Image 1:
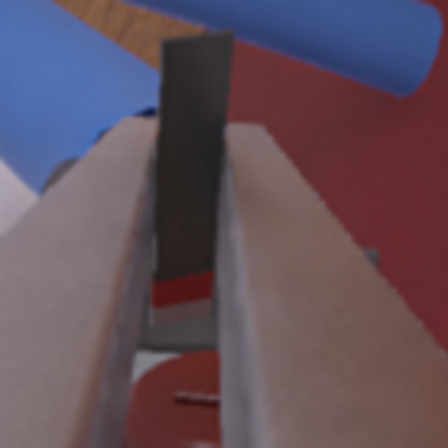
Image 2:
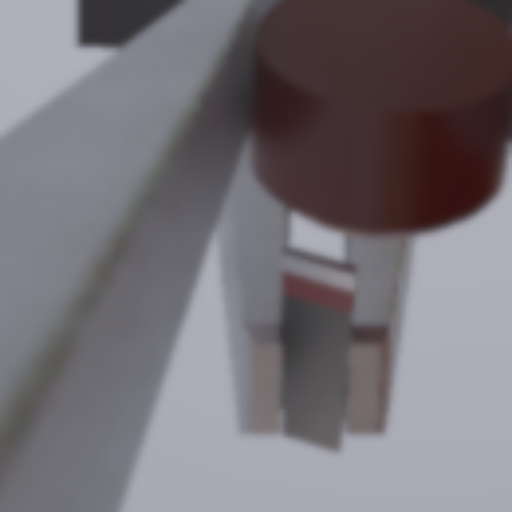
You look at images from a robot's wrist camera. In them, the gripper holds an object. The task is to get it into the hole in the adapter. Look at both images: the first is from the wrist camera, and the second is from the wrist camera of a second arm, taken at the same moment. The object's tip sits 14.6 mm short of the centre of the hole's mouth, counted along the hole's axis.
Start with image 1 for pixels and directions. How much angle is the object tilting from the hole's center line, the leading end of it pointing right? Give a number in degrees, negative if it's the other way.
-2
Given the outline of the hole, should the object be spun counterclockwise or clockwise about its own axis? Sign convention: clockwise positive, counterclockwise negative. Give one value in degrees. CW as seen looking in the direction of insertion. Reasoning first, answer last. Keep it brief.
Across its leading end, its midline runs from (151, 322) to (209, 311)
Matched to the hole, that would run from (150, 312) to (210, 321)
So it's rolled about 22° counterclockwise
Final answer: +22
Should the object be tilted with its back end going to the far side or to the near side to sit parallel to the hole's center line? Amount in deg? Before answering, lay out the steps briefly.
If it were straight, the object would be seen about 61° from end-on
It's seen about 35° from end-on
Its back end leans 61 - 35 = 26° to the near side, so its leading end points to the far side
Final answer: 26 degrees to the far side
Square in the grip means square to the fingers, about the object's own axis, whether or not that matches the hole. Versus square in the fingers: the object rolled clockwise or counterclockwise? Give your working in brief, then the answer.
Across its leading end, its midline runs from (151, 322) to (209, 311)
Square in the fingers, that would run from (150, 315) to (210, 319)
So it's rolled about 17° counterclockwise
Final answer: Counterclockwise
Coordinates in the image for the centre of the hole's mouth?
(208, 401)
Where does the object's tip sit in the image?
(180, 317)
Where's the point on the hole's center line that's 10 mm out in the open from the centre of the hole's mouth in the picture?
(209, 340)
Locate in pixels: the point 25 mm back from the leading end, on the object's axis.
(187, 205)
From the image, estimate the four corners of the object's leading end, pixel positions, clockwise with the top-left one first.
(150, 319), (208, 308), (210, 314), (151, 326)
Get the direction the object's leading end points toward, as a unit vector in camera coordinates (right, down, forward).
[-0.04, 0.79, 0.61]
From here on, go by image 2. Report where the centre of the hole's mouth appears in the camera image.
(368, 159)
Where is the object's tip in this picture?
(319, 259)
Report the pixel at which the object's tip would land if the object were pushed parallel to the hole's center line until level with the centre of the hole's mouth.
(329, 149)
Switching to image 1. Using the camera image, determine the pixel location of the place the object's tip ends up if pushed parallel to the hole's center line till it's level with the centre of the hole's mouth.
(179, 406)
